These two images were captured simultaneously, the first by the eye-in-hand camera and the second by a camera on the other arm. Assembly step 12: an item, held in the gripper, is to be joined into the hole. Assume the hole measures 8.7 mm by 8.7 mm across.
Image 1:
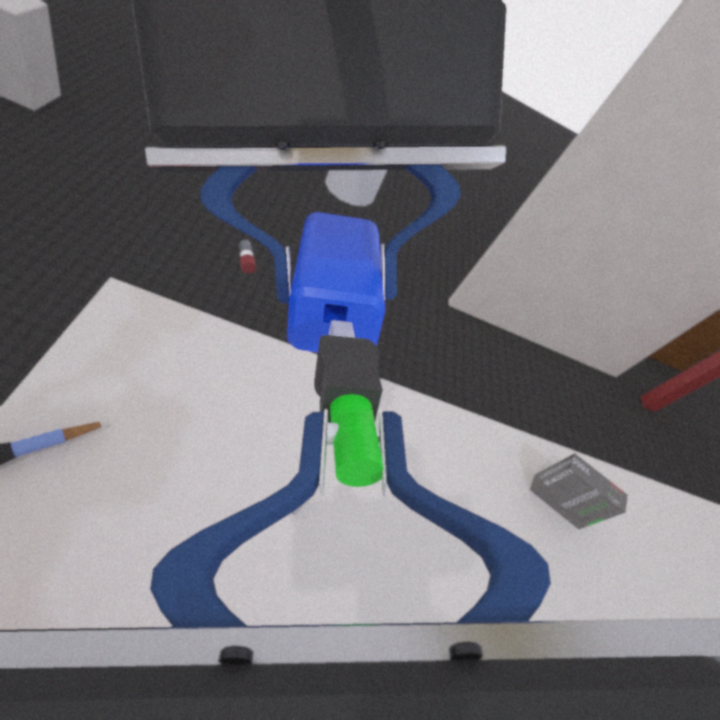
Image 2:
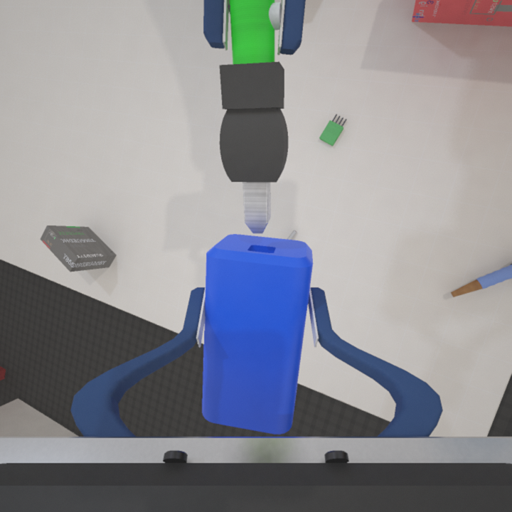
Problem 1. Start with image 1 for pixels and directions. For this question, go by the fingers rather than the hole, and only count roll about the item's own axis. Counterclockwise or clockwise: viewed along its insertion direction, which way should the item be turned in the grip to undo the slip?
It should be turned counterclockwise in the grip.

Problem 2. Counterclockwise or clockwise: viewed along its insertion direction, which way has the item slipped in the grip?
It has slipped clockwise in the grip.

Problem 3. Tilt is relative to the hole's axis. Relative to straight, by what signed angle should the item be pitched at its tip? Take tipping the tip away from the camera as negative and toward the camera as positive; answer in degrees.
+9°

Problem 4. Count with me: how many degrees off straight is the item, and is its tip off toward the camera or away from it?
9 degrees, away from the camera.

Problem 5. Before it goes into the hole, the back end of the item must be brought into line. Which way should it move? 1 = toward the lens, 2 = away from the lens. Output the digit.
2

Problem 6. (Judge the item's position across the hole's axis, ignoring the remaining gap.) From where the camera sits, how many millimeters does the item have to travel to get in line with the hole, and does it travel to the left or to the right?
2 mm, to the left

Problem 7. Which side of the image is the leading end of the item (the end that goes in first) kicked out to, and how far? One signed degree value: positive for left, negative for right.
5°
